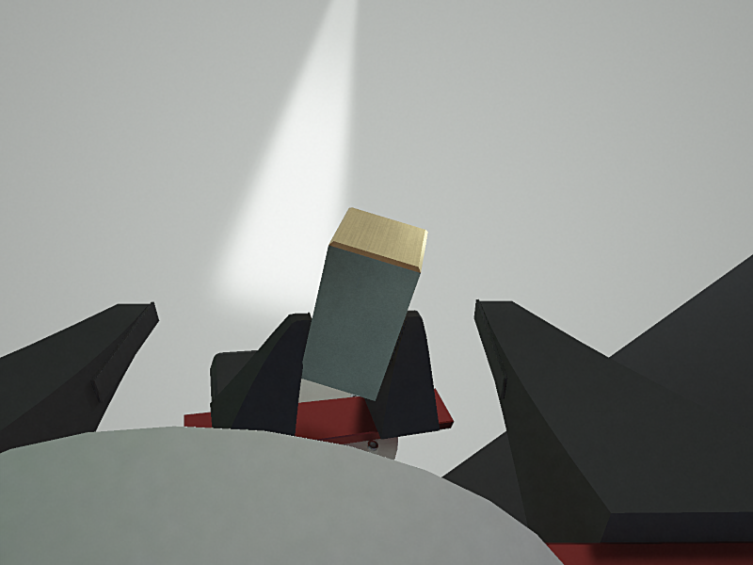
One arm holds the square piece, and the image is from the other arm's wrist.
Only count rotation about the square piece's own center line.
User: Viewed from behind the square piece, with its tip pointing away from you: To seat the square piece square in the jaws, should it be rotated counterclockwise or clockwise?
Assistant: Clockwise
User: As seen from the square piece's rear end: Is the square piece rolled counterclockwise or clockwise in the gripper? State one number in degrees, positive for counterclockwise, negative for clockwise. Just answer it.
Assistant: 30
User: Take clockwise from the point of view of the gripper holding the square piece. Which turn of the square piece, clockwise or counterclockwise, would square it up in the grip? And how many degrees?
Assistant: 30° clockwise
